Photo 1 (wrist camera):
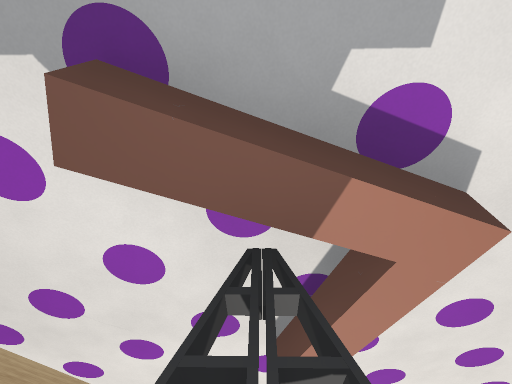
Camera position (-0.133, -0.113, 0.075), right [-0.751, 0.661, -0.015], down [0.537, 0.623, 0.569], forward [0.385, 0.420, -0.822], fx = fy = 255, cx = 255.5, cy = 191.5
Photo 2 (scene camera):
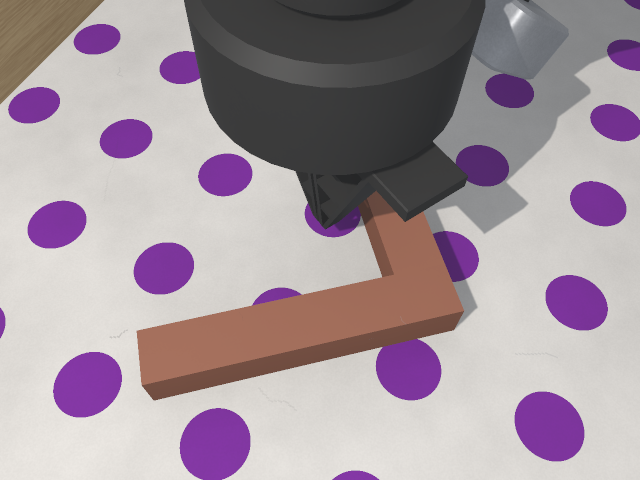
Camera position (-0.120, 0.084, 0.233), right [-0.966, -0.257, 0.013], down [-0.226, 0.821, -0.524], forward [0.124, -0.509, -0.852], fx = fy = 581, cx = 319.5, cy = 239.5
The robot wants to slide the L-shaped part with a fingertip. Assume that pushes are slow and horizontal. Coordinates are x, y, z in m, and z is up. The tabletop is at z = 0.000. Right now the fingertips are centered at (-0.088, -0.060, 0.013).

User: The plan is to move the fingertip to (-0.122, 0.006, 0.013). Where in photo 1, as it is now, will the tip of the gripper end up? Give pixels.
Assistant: (428, 302)

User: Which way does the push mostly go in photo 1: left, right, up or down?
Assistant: right

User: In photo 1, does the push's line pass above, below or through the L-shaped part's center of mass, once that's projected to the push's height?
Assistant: Through it

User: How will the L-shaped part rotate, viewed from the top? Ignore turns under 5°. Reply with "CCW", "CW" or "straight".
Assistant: straight

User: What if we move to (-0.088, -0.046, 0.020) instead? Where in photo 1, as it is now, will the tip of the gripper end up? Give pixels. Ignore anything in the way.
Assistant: (286, 290)
